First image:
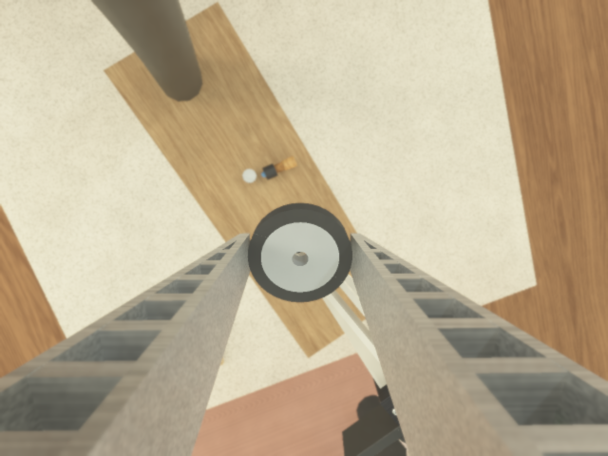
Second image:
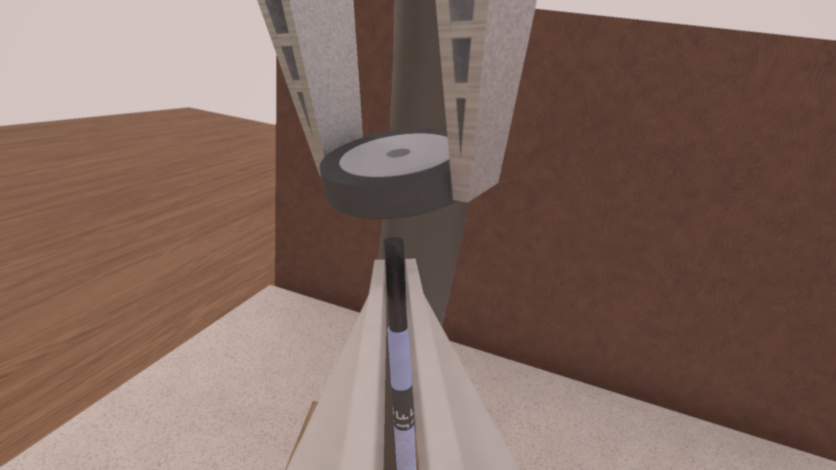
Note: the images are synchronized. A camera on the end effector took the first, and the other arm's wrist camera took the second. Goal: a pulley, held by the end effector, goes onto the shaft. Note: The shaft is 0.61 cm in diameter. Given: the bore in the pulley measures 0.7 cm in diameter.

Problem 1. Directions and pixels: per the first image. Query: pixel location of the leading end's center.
(300, 249)
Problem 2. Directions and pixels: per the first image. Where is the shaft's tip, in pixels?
(297, 247)
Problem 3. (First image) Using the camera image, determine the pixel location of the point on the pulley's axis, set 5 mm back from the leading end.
(300, 254)
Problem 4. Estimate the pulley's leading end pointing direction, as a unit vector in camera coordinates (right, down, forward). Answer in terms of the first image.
[-0.01, -0.37, 0.93]
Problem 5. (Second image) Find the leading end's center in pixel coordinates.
(403, 184)
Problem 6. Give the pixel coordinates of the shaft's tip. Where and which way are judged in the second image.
(393, 240)
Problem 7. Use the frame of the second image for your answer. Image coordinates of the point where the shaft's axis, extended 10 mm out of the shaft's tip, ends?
(391, 209)
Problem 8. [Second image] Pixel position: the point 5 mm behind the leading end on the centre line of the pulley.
(400, 168)
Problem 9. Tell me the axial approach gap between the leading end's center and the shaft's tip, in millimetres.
16.9 mm
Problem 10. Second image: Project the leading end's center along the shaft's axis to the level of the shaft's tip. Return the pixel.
(405, 237)
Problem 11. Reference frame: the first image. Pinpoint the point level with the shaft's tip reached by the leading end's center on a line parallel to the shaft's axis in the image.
(300, 239)
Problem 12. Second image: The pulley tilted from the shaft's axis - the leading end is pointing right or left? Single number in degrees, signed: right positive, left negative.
6
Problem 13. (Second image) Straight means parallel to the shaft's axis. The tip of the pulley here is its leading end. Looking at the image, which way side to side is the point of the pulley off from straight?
Right
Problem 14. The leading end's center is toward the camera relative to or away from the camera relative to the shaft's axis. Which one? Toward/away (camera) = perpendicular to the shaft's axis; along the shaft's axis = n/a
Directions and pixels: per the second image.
Away
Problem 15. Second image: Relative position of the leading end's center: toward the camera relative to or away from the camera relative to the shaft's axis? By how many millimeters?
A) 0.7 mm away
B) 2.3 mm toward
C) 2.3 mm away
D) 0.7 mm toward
C
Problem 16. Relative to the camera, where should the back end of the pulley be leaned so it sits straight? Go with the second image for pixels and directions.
Away from the camera
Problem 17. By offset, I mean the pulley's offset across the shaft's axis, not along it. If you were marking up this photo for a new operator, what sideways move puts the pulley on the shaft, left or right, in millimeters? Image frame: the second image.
Left, 3.7 mm
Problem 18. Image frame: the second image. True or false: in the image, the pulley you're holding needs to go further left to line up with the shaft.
True
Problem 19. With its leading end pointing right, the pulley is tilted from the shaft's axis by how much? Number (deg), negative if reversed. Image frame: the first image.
0
